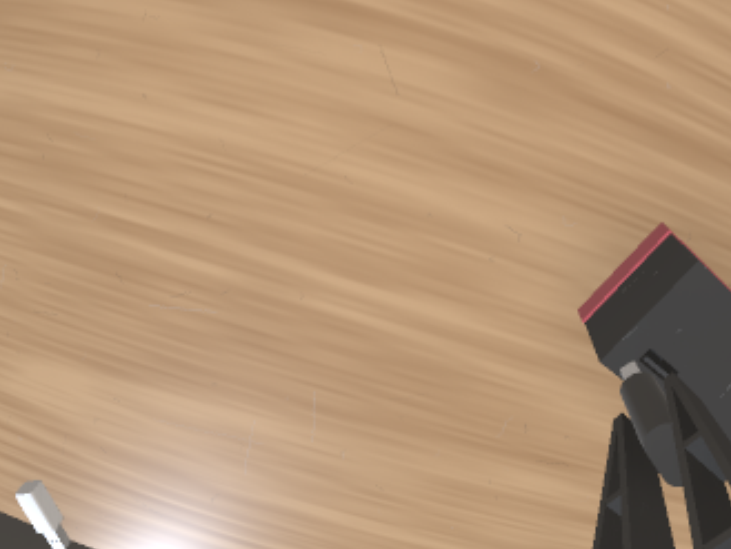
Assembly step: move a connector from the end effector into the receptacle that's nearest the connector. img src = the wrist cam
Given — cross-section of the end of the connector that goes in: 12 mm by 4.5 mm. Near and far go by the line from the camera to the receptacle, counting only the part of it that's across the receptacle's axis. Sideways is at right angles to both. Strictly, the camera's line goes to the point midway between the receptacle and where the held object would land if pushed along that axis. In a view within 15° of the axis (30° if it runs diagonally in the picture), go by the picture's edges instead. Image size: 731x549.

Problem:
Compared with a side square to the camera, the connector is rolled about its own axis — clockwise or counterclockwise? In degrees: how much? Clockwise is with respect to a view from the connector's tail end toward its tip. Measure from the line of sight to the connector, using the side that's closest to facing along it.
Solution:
counterclockwise, 5 deg

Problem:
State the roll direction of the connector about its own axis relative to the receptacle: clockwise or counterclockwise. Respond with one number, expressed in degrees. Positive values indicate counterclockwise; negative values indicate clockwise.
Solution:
-16

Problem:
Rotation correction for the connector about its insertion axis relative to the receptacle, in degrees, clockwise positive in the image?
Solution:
-16

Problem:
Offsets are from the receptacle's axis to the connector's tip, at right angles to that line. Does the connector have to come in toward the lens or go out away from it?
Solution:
out

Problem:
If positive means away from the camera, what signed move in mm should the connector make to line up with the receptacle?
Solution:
+5 mm

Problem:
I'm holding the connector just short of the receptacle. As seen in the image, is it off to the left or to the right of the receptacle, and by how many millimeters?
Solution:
To the left, 7 mm

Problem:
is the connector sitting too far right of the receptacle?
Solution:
no

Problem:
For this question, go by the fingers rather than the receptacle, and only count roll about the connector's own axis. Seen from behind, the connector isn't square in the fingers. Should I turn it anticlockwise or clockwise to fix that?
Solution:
anticlockwise

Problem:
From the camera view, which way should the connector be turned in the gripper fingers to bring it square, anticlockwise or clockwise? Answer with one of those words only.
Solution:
anticlockwise

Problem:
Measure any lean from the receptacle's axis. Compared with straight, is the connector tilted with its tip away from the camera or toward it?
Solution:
It's tilted with its tip away from the camera.

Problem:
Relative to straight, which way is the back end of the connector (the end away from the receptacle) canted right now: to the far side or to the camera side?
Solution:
Camera side

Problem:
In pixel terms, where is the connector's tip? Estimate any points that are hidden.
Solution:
(637, 381)

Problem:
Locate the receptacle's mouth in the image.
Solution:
(659, 366)

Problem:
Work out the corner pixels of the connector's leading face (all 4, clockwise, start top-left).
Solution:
(619, 368), (633, 360), (654, 393), (640, 402)

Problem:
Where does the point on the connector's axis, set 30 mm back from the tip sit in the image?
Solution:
(664, 437)

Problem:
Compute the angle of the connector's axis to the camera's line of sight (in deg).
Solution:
28 deg

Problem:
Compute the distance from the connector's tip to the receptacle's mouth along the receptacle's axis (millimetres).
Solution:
9 mm

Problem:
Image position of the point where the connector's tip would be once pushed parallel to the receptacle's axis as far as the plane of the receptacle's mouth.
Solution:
(629, 365)

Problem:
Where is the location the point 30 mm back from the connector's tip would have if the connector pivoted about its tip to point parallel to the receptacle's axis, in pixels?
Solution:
(666, 444)

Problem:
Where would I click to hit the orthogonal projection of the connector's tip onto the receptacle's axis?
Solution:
(667, 382)
